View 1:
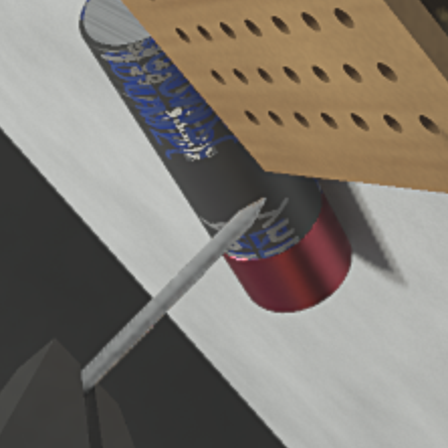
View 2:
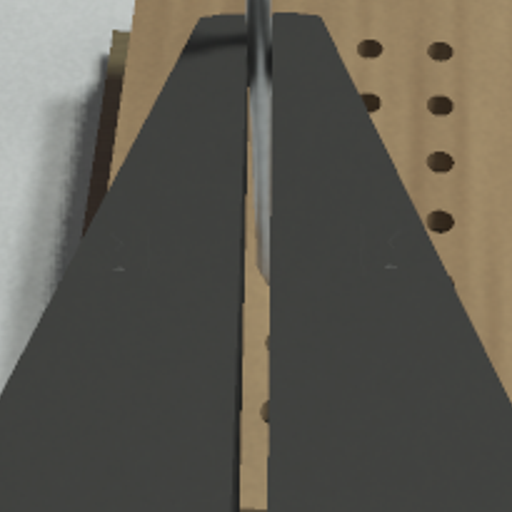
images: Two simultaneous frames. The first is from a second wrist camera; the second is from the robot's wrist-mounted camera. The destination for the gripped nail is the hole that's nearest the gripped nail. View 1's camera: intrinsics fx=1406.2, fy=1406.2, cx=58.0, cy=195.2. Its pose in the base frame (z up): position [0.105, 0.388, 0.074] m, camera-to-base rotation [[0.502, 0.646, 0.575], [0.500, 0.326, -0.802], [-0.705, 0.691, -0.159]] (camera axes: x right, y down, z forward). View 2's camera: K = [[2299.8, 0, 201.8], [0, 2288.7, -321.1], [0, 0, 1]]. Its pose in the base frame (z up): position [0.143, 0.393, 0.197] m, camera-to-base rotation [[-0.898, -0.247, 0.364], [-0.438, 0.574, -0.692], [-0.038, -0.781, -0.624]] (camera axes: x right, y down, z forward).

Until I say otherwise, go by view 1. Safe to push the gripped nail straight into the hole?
Yes. It's lined up and straight, so guide it straight in.
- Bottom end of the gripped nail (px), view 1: (265, 198)
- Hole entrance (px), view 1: (387, 72)
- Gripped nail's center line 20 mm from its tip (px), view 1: (123, 342)
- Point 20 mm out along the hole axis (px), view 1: (250, 210)
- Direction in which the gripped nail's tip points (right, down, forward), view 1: [0.70, -0.69, 0.16]
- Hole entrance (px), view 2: (275, 412)
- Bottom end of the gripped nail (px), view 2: (268, 284)
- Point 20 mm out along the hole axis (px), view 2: (270, 272)
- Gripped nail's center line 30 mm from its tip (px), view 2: (259, 40)
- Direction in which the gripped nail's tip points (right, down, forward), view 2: [0.04, 0.78, 0.62]
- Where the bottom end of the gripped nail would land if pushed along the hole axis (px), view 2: (272, 410)
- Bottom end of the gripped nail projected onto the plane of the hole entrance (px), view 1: (387, 74)
